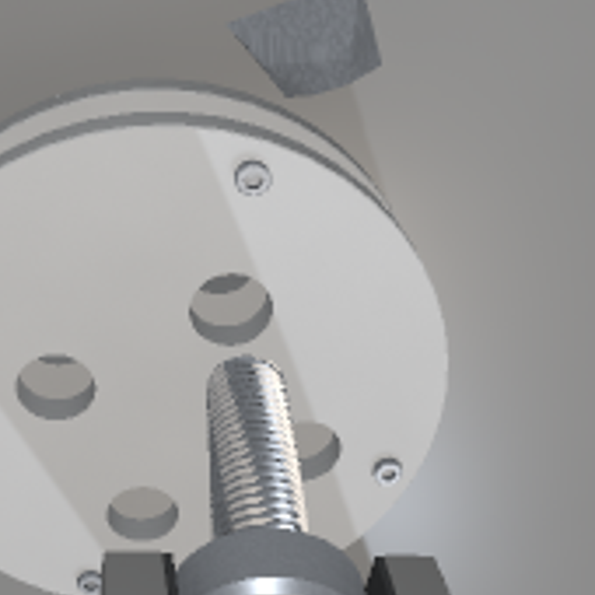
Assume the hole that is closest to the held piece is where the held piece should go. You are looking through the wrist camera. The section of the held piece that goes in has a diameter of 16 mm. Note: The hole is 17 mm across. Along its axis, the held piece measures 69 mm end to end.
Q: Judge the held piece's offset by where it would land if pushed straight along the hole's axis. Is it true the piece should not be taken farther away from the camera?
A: Yes
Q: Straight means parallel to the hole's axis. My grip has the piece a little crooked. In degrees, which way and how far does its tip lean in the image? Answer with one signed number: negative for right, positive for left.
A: -3°
